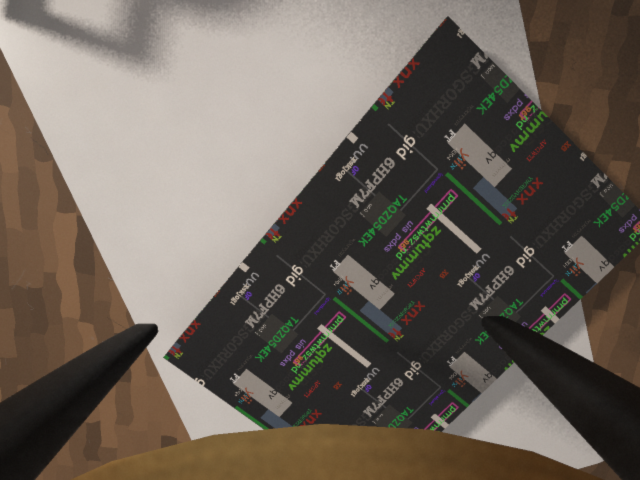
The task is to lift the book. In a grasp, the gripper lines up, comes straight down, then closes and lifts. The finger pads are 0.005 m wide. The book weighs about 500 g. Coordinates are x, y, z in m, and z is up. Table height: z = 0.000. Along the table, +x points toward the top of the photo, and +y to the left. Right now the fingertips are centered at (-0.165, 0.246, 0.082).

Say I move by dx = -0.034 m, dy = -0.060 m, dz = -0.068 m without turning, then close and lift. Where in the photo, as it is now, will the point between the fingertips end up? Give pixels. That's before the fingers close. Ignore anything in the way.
(434, 328)

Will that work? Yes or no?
No

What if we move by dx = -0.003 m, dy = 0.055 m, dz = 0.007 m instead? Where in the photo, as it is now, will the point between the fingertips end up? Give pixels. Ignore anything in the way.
(135, 345)

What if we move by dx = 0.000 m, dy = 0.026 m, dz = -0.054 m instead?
(261, 274)
